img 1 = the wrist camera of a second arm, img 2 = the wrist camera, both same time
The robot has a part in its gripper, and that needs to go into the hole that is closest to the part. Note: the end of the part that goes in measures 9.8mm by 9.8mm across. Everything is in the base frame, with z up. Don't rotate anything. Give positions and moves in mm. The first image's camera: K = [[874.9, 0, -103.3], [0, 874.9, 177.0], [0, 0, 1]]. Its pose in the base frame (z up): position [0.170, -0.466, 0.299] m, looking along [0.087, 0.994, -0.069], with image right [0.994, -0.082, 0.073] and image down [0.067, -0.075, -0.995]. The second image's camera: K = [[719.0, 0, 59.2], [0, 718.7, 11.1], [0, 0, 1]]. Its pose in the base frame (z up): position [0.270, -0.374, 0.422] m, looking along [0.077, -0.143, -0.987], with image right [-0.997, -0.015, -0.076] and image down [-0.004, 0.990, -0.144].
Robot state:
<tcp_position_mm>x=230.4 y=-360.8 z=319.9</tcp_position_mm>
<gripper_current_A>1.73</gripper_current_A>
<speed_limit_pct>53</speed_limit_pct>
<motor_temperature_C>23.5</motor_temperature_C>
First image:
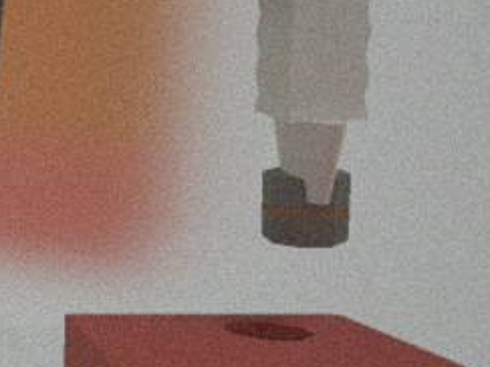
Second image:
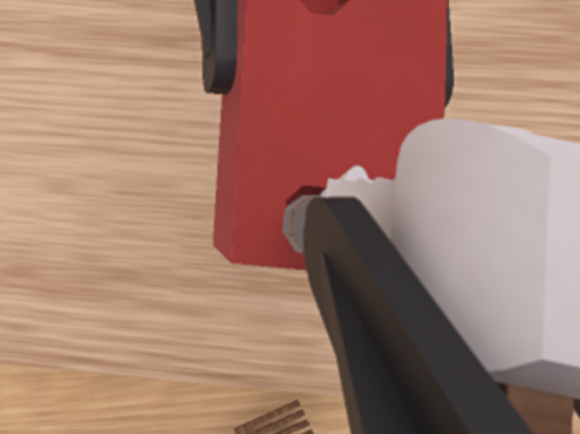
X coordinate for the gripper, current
230.4 mm
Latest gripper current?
1.73 A
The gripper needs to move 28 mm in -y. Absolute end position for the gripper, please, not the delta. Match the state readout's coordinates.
x=230.4 y=-388.8 z=319.9
